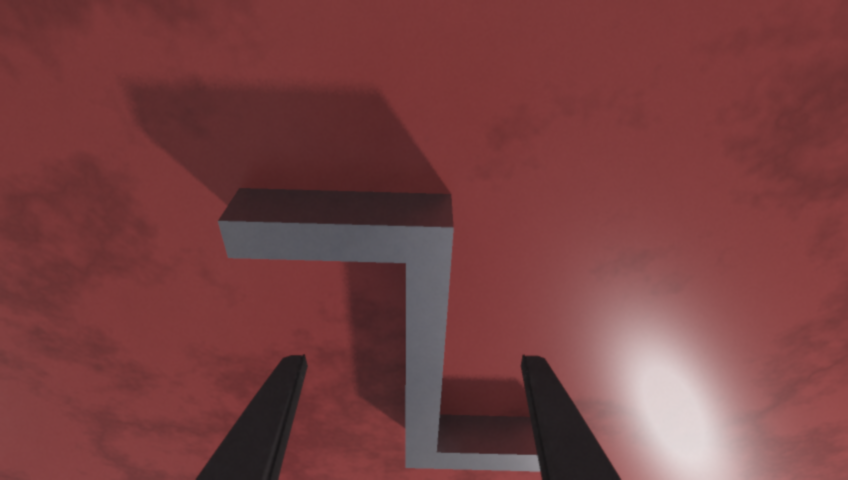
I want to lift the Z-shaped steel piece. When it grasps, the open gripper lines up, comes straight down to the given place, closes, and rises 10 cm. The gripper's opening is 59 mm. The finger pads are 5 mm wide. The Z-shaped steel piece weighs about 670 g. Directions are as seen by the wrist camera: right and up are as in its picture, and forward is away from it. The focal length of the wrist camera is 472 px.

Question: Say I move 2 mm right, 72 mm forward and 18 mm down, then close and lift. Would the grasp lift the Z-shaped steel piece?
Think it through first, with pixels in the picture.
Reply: Open fingertips: [352, 358] and [490, 358]
Their height above the table: 13 mm
Way in: clear.
The fingers overlap it by 8 mm from their tips.
Width at the pads: 15 mm
Once gripped, the pads press on it head-on.
Weight: about 670 g
Center of mass: [424, 354], 1 mm horizontally from the middle of where it's gripped
The pads can hold that.
Answer: Yes

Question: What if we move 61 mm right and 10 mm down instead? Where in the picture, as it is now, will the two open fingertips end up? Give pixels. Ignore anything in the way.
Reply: [529, 397] and [746, 398]

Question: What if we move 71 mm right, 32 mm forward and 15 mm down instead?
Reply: [536, 381] and [710, 381]
